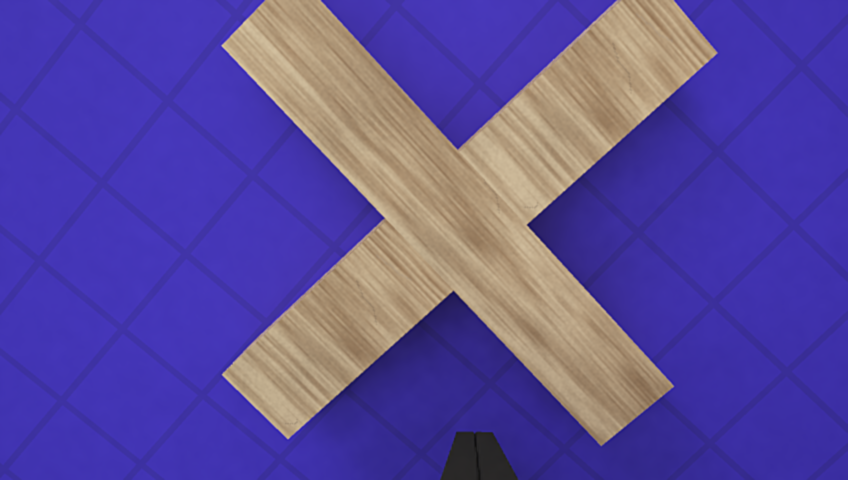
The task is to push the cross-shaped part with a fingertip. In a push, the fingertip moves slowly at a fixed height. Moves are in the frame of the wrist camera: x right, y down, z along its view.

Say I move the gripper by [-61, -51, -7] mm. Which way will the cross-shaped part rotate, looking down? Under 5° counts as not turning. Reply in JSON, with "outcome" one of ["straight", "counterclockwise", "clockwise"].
{"outcome": "clockwise"}

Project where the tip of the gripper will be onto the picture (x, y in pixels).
[214, 230]

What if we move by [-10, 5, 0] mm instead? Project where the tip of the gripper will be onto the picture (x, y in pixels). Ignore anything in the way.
[434, 462]
